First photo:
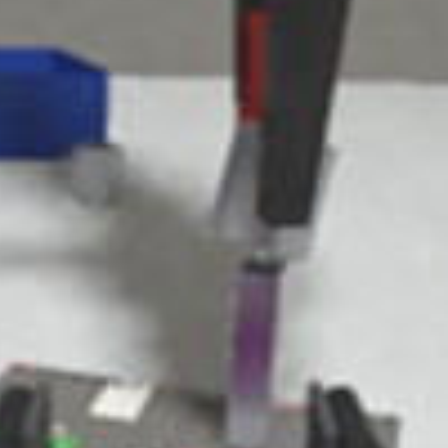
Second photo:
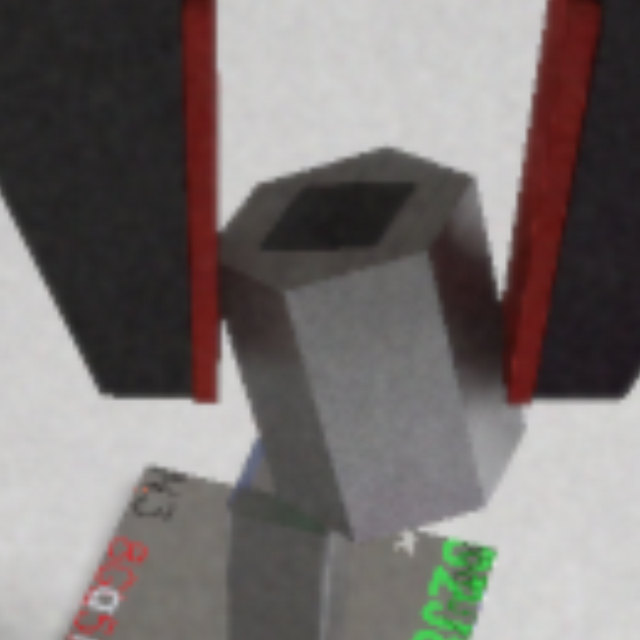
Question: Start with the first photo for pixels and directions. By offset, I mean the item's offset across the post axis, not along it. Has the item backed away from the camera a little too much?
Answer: No
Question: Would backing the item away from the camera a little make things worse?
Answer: No
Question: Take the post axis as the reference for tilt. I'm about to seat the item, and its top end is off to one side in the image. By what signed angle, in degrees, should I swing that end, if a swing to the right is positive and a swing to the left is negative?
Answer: -11.1°
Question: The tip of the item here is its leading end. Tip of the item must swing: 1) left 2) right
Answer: 2
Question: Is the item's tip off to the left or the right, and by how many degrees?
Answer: The left, 11.1°
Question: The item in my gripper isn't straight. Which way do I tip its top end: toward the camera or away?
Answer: Toward the camera.
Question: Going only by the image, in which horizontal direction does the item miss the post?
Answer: Leftward
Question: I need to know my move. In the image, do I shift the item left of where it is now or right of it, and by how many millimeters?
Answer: Right of it, 2 mm
